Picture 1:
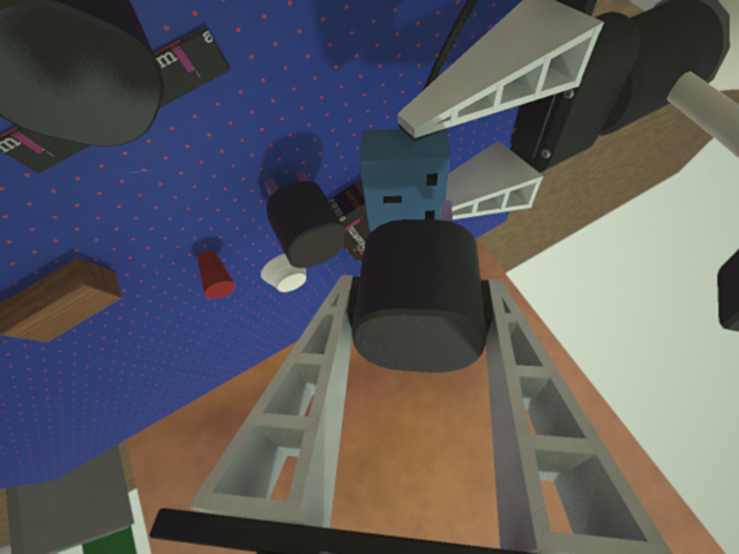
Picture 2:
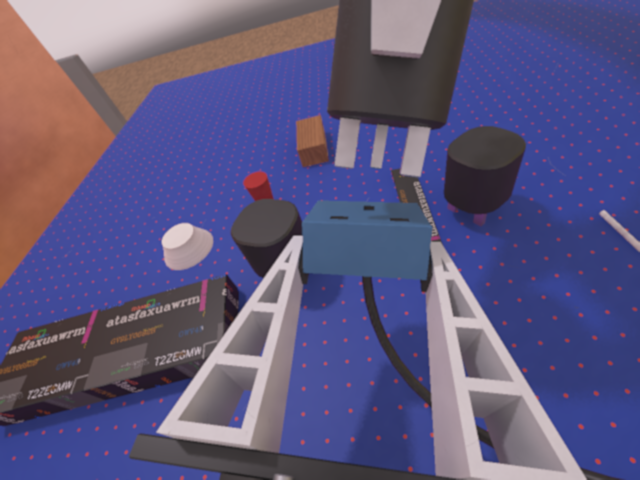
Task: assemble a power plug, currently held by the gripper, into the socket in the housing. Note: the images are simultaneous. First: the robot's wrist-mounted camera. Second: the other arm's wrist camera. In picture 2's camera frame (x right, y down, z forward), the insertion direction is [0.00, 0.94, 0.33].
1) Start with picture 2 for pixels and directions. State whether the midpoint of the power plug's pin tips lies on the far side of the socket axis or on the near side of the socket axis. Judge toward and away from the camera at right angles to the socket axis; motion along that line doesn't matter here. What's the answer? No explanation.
Near side
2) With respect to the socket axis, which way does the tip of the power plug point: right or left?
Left
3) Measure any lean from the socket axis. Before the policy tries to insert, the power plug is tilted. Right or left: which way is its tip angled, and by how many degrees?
Left, 6 degrees
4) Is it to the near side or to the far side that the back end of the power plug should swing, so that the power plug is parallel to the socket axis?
Near side
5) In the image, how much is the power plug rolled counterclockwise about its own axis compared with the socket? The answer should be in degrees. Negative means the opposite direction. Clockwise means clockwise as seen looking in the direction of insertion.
0
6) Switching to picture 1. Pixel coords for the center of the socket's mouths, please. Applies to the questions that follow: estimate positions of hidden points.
(409, 199)
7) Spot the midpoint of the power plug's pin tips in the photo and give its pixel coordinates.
(420, 226)
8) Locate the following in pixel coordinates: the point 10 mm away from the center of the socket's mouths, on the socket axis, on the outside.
(409, 216)
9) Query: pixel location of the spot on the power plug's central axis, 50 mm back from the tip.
(417, 331)
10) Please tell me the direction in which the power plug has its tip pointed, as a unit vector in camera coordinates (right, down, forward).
[0.10, -0.78, 0.62]
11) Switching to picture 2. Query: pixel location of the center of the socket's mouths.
(368, 212)
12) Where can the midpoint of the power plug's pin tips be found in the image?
(375, 169)
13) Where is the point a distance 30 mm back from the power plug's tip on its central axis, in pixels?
(390, 79)
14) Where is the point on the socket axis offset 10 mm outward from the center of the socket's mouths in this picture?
(370, 187)
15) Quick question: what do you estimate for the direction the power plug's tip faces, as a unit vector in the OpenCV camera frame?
[-0.11, 0.94, 0.31]
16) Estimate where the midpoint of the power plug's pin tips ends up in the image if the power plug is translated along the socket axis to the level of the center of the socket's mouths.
(373, 215)
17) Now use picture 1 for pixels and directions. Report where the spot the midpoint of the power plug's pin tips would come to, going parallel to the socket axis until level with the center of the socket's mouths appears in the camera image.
(419, 196)
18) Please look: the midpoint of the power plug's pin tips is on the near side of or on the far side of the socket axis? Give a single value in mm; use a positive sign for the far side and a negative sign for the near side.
-1.6
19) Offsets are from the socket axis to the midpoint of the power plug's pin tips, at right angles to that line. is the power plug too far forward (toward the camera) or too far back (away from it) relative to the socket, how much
too far forward, 1.6 mm
